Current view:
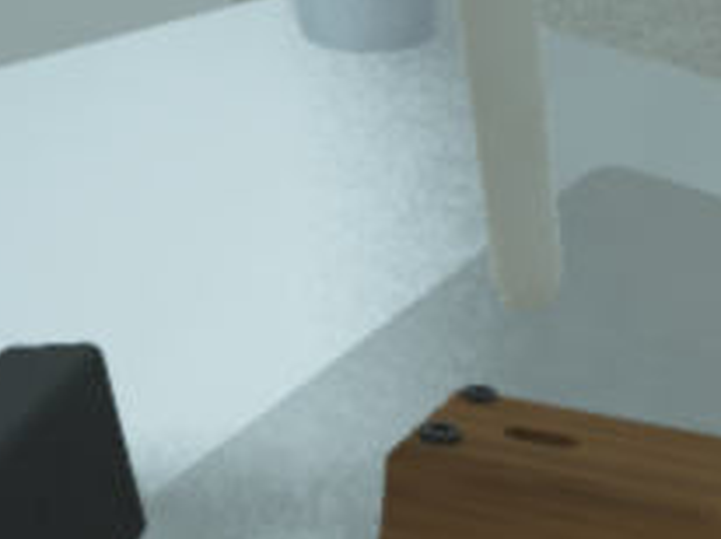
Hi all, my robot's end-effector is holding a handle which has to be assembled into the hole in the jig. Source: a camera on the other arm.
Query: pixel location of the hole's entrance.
(541,437)
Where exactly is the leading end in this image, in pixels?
(531,305)
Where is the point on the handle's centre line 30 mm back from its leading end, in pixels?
(504,70)
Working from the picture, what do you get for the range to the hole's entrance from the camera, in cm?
12.7 cm
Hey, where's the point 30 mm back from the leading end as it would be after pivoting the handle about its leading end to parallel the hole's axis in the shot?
(562,70)
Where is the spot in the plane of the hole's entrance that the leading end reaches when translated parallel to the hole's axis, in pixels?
(514,433)
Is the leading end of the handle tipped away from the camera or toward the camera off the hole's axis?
away
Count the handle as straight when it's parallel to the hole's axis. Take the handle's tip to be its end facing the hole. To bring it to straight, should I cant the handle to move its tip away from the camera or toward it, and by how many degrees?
Tip toward the camera, 11°
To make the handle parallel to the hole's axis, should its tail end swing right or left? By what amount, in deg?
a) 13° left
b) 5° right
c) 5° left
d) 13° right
d
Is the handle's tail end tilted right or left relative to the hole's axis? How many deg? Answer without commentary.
left, 13°
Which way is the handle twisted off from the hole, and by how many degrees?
Counterclockwise, 26°
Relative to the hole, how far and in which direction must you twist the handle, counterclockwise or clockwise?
Twist it 26° clockwise.
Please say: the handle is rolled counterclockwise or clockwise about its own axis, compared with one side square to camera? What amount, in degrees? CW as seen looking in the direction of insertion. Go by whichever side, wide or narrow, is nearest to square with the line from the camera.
counterclockwise, 12°
